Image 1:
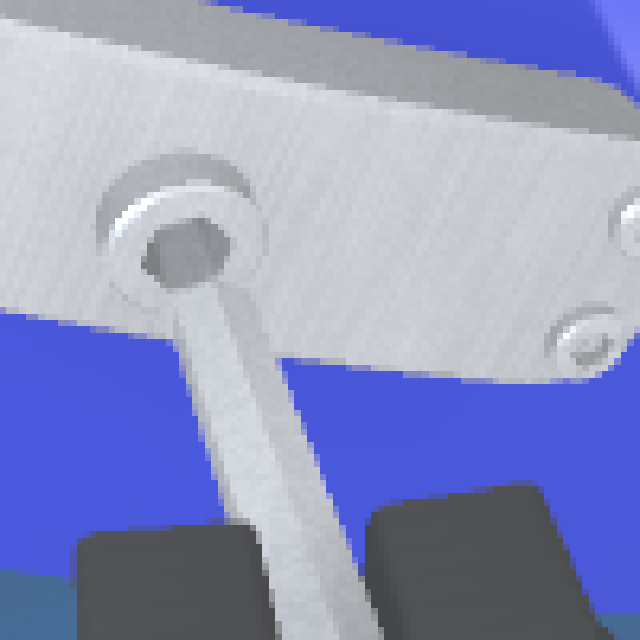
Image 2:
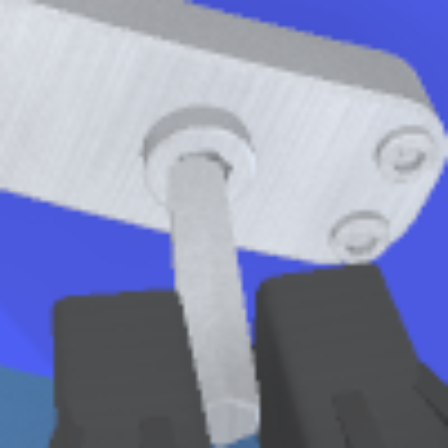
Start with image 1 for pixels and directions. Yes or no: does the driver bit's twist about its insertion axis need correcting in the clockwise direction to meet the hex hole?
Yes

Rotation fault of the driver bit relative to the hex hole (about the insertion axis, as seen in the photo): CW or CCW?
CCW

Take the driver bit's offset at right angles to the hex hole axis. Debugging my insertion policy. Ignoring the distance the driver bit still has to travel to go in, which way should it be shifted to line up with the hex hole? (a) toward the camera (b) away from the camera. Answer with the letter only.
a
